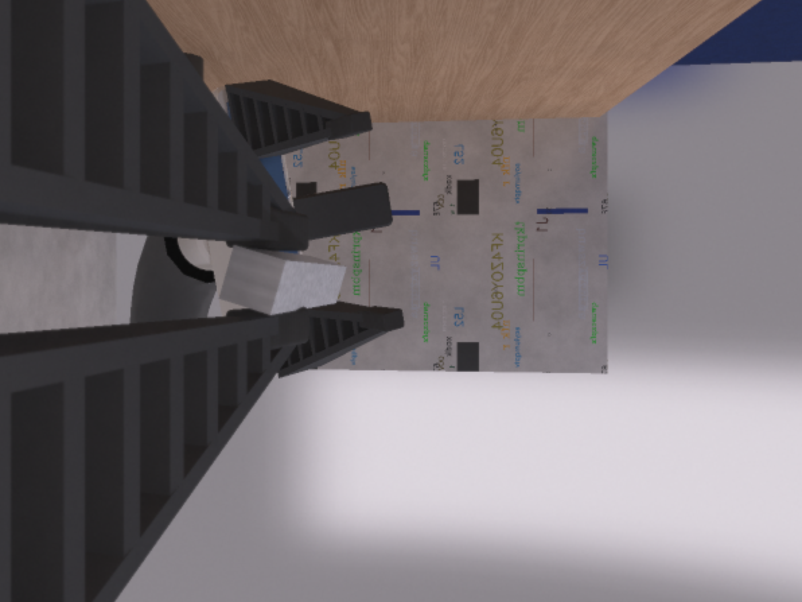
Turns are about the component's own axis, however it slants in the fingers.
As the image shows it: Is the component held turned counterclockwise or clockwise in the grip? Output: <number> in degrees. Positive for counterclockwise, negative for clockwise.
-16.3

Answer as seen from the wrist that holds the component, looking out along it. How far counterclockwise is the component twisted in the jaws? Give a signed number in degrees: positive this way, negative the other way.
-16.3

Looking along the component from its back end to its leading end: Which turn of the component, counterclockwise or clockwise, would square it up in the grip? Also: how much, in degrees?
16.3 degrees counterclockwise
